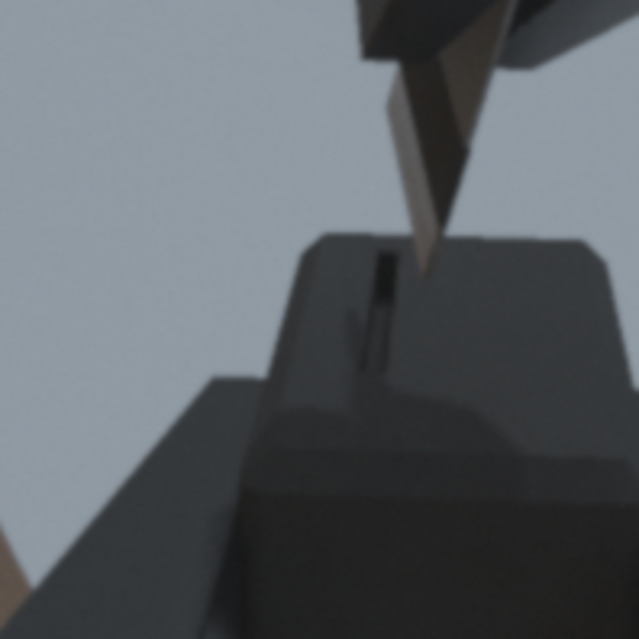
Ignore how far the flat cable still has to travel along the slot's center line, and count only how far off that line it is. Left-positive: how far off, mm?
-1.7 mm

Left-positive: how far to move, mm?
1.7 mm

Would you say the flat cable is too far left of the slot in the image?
No

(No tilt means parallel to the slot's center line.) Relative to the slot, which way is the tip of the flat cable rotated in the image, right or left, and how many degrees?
Left, 13 degrees

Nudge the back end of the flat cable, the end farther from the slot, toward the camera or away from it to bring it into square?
Away from it

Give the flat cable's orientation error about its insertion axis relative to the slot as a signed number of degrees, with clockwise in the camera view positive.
-11°

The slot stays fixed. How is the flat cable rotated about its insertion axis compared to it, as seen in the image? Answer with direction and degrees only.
counterclockwise 11 degrees

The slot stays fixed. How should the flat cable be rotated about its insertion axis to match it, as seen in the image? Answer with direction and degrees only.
clockwise 11 degrees

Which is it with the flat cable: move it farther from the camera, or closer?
Move it farther from the camera, 3.6 mm.
